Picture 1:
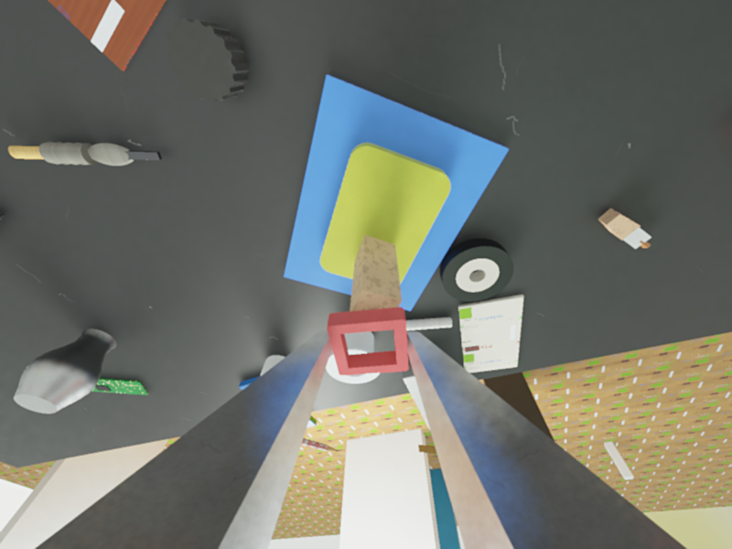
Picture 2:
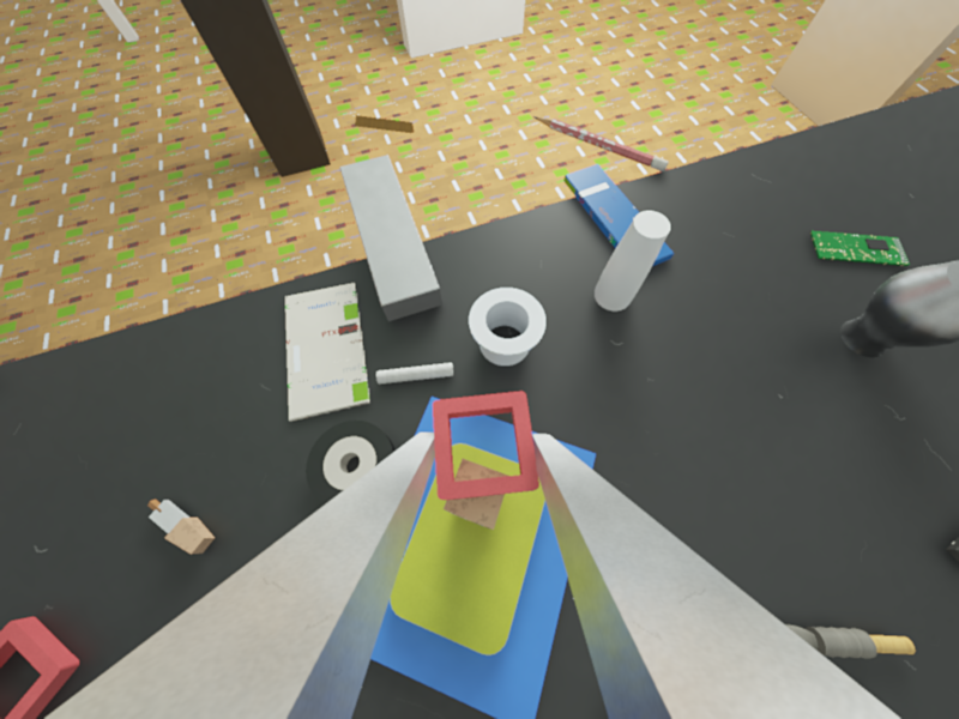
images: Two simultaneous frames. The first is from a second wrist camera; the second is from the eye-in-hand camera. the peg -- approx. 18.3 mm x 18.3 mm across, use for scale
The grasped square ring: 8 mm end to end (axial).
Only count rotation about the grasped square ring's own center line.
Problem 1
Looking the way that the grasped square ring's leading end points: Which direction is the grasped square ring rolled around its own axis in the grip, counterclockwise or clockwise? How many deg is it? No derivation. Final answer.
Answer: counterclockwise, 7°
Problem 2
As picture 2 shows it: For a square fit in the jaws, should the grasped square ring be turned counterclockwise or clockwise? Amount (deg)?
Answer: clockwise, 7°
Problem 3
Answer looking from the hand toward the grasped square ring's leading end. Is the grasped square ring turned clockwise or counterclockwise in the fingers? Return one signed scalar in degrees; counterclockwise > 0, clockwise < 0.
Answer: 7
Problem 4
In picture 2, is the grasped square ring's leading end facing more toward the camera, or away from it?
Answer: away
